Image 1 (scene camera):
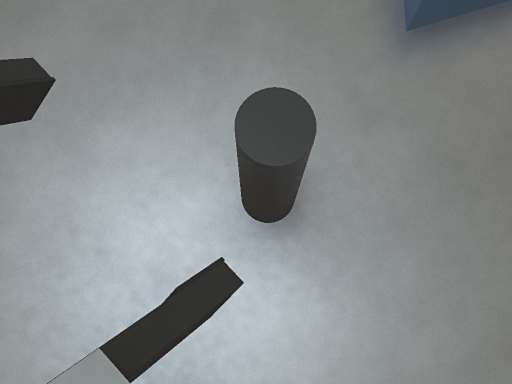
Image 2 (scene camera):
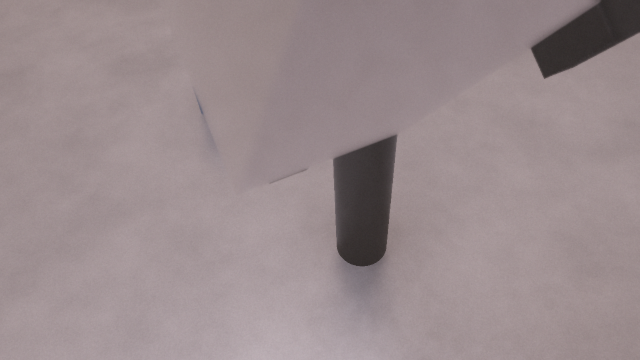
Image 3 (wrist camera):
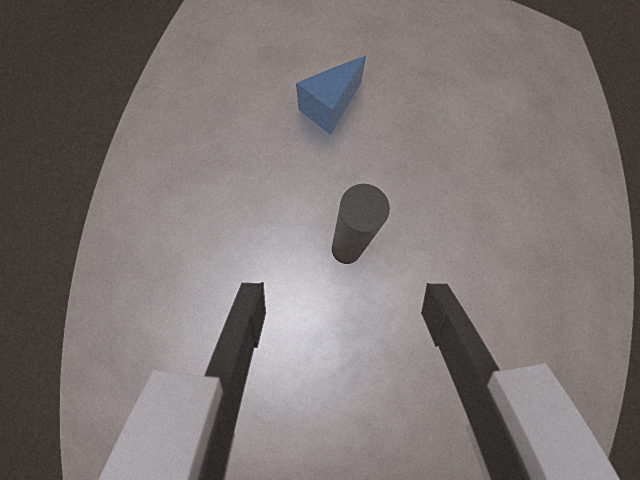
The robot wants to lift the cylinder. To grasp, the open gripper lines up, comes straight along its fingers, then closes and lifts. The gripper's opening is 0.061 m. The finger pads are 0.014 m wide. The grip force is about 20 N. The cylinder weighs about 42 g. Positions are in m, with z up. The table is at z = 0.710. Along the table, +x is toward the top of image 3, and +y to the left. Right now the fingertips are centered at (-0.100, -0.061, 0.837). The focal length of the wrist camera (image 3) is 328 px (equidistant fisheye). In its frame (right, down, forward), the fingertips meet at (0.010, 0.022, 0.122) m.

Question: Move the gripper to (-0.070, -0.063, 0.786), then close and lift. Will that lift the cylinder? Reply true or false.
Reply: false

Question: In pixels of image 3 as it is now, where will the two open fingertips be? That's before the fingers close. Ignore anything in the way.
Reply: (286, 246) and (397, 247)

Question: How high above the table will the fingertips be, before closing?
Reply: 0.076 m

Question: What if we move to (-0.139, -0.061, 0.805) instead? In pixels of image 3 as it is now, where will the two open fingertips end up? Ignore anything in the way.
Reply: (276, 380) and (403, 379)

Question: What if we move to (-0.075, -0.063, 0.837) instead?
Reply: (272, 233) and (425, 235)

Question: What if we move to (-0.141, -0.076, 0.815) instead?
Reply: (308, 390) and (440, 385)

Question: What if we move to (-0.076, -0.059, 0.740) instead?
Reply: (286, 268) and (375, 268)
